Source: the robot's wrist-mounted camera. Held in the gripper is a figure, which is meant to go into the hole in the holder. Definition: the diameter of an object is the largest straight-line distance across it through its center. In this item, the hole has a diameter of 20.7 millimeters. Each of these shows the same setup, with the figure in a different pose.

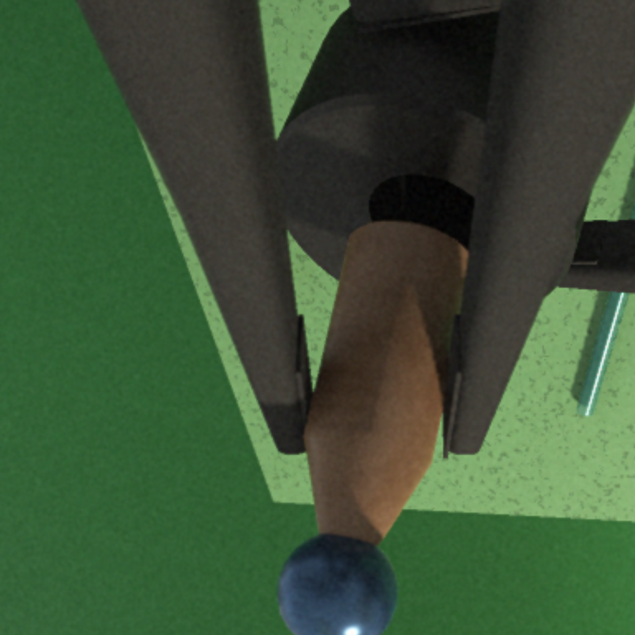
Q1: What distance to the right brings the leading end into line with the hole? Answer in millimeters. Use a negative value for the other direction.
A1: 1.3
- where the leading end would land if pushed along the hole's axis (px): (419, 227)

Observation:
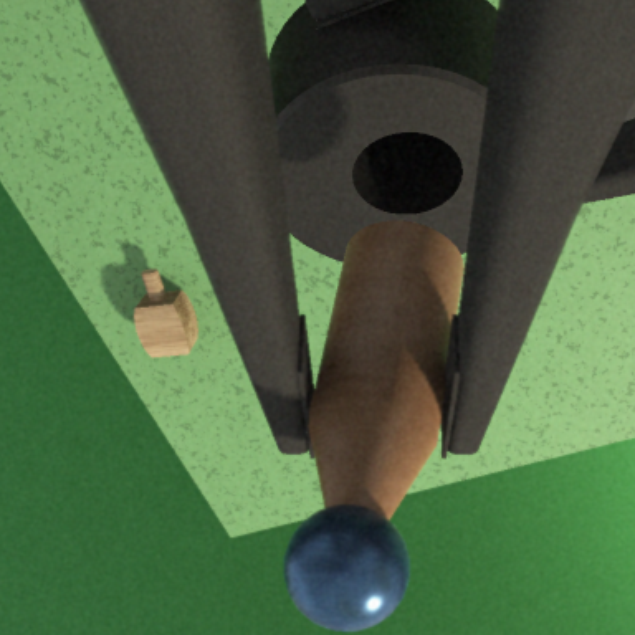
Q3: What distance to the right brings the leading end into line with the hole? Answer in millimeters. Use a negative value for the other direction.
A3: 0.7
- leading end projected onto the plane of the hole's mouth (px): (403, 151)

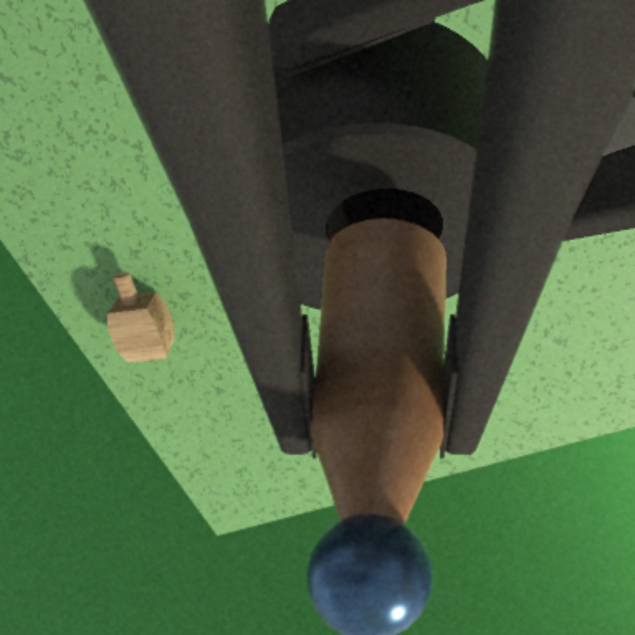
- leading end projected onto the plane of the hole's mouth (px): (384, 213)

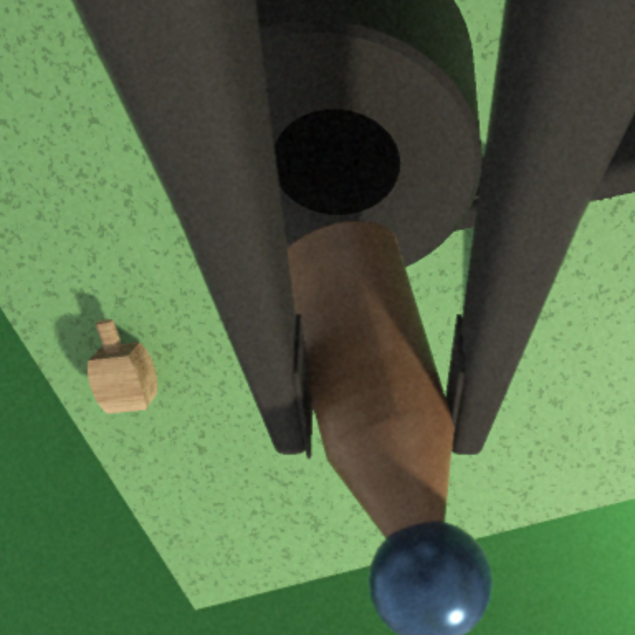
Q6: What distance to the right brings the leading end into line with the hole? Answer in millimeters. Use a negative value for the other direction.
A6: -0.8
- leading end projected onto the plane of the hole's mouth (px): (338, 212)
